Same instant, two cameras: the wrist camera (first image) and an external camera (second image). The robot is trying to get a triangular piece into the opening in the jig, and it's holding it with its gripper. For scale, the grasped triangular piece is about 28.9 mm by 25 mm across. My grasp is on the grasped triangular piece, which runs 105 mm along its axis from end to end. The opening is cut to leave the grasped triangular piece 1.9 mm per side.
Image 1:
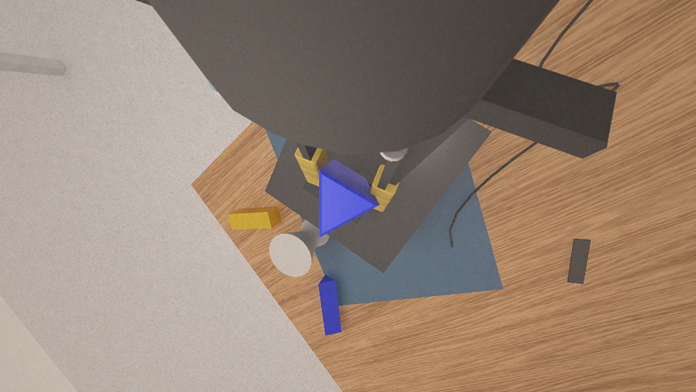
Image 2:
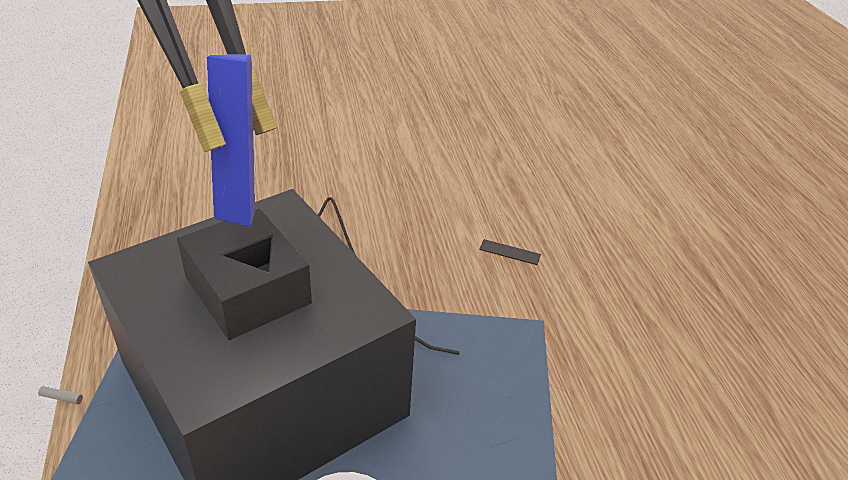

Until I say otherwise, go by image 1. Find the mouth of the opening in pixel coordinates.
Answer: [348, 184]
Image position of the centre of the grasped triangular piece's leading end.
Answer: [344, 177]
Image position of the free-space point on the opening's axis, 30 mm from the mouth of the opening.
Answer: [336, 193]
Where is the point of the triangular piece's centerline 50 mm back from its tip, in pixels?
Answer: [342, 186]
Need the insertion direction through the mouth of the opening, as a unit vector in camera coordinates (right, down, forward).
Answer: [0.32, -0.29, 0.90]
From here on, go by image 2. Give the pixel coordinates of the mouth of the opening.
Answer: [254, 253]
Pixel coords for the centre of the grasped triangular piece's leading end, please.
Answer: [240, 219]
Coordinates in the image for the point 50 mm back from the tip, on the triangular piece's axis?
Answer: [237, 145]
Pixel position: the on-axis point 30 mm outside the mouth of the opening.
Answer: [249, 218]
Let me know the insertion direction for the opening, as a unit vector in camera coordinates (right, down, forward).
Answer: [-0.05, 0.76, 0.65]
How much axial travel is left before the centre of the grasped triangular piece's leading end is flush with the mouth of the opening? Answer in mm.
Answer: 21.8 mm
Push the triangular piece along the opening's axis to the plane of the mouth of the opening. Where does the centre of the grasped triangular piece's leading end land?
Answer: [243, 244]
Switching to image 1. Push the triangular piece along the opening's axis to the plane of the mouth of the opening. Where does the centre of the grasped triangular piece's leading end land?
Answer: [352, 171]
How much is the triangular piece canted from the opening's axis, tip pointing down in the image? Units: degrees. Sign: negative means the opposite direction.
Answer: 7.6
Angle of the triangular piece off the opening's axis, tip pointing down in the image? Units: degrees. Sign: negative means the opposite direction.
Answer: 7.6
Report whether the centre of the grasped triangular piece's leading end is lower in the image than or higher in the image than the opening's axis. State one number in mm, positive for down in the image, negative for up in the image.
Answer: -11.3
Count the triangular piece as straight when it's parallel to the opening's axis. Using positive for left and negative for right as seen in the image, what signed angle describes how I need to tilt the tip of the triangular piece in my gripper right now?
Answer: -18.4°
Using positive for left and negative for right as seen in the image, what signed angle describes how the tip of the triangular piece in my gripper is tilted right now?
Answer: 18.4°
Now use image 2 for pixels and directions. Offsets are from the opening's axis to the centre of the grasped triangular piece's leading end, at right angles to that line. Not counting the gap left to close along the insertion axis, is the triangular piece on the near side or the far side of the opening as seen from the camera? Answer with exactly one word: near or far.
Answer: far
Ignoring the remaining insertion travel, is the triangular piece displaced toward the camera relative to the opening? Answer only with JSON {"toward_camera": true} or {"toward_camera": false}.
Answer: {"toward_camera": false}
